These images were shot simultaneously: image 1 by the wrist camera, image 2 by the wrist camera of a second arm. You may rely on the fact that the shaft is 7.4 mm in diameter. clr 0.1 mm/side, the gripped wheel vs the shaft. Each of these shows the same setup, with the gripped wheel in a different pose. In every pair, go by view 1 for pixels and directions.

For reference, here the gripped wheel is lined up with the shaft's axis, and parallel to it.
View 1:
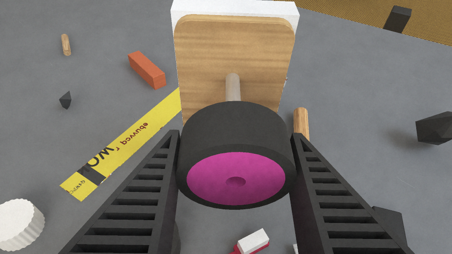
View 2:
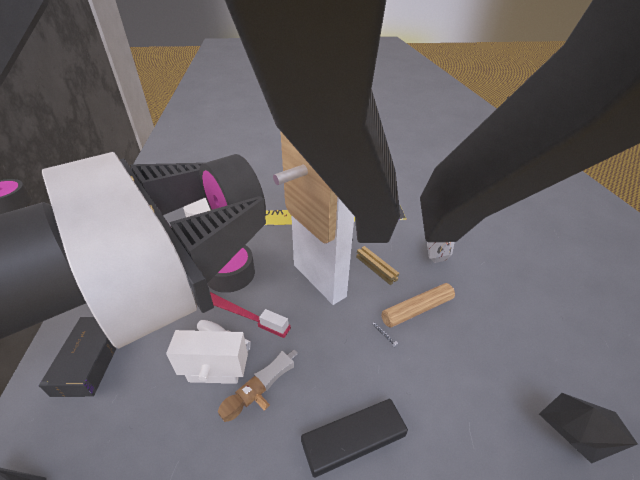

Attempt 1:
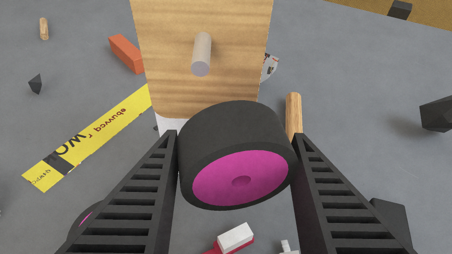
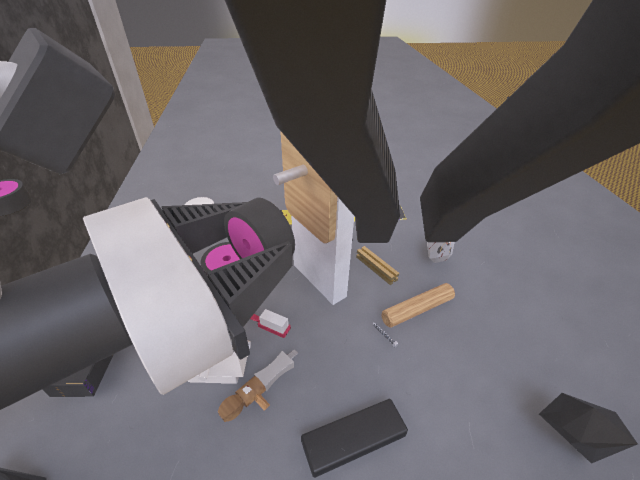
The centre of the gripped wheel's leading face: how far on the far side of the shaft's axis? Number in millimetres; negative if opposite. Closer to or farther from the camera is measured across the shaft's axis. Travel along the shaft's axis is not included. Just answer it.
26

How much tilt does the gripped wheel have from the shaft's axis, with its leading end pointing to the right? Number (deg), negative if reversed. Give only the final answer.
-11

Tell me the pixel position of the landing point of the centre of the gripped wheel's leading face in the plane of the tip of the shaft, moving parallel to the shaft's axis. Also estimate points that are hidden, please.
(229, 117)

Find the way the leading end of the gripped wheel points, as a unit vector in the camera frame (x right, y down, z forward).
[-0.20, -0.72, 0.67]

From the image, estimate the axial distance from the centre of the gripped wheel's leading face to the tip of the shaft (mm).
13 mm

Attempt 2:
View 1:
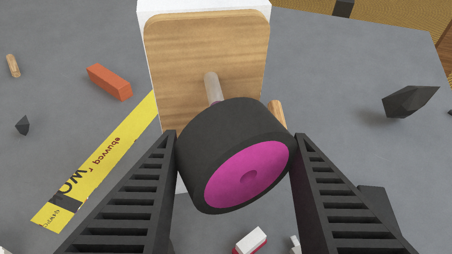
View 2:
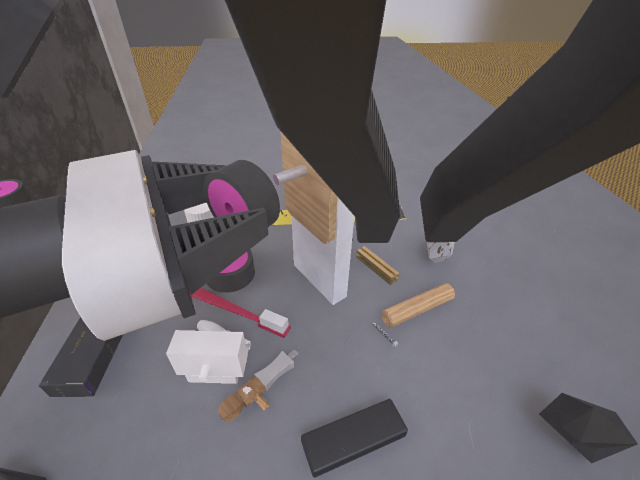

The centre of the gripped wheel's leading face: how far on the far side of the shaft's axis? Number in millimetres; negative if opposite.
4

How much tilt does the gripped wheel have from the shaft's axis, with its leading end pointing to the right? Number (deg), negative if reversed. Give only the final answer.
-16

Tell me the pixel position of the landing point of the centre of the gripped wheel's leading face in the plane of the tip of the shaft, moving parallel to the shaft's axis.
(217, 113)

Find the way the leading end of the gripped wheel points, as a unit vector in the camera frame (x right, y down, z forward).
[-0.46, -0.64, 0.62]

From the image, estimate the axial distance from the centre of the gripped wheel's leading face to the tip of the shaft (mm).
17 mm

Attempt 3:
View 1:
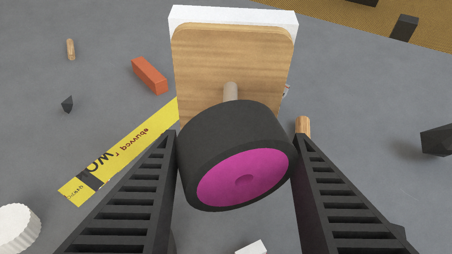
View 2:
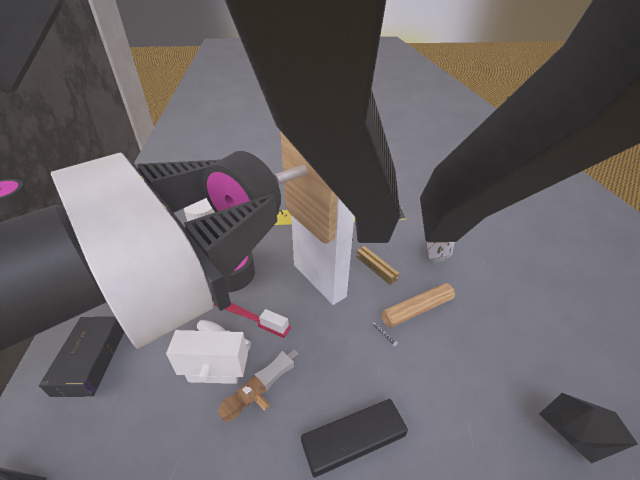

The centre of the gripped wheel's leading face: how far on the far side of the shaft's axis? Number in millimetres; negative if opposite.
-1

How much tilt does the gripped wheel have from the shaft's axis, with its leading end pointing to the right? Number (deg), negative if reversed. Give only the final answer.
-20

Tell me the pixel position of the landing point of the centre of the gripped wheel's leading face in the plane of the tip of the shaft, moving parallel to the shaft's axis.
(227, 114)

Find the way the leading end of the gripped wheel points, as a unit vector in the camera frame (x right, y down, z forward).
[-0.31, -0.70, 0.64]

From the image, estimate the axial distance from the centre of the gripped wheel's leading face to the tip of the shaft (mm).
16 mm

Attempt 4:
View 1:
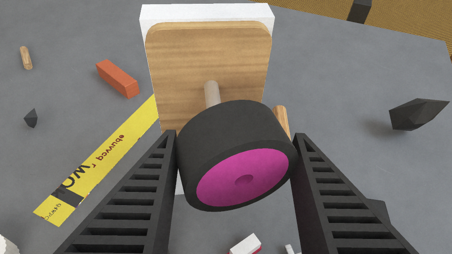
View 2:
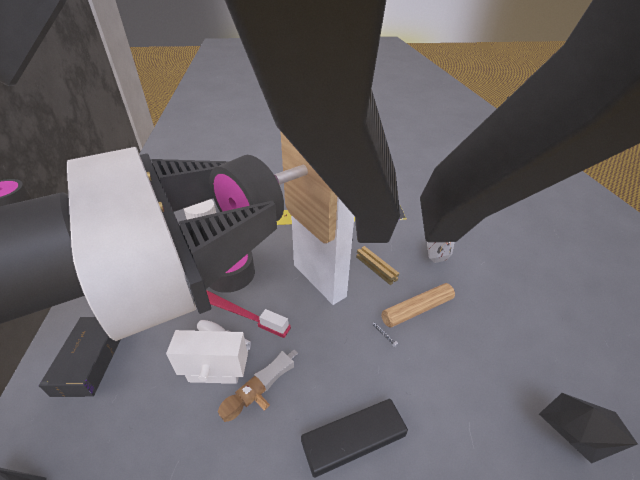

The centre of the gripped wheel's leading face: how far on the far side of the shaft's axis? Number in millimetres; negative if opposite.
1

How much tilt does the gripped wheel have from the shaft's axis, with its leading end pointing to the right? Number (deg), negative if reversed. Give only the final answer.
-11

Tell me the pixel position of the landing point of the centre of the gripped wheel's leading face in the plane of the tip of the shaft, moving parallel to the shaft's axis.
(223, 116)

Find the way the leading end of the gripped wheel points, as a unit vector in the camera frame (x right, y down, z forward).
[-0.30, -0.70, 0.64]

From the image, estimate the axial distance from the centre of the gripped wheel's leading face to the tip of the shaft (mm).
14 mm

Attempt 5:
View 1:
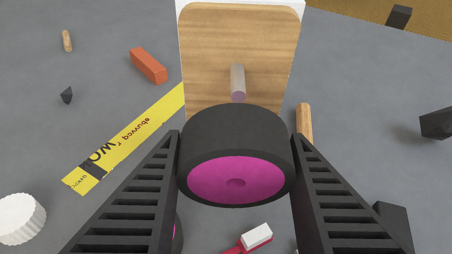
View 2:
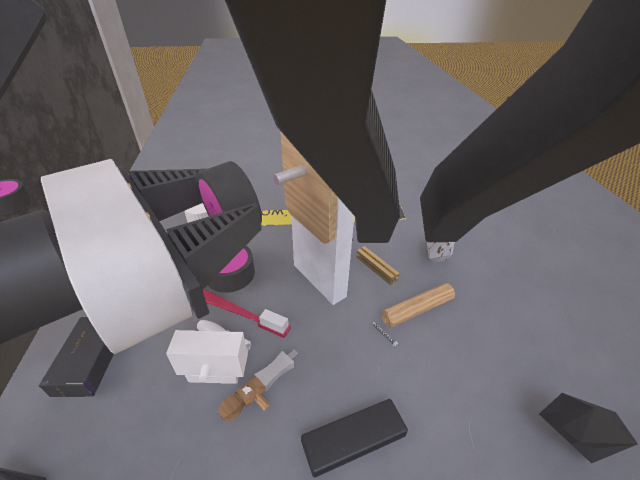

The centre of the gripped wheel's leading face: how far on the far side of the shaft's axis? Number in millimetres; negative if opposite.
4

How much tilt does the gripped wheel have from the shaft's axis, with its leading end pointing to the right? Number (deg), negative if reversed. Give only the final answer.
0

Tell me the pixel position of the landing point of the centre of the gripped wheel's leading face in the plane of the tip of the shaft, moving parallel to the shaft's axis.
(233, 103)

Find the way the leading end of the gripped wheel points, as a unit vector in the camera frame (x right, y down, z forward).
[0.00, -0.76, 0.65]

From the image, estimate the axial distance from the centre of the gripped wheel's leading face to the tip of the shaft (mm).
23 mm
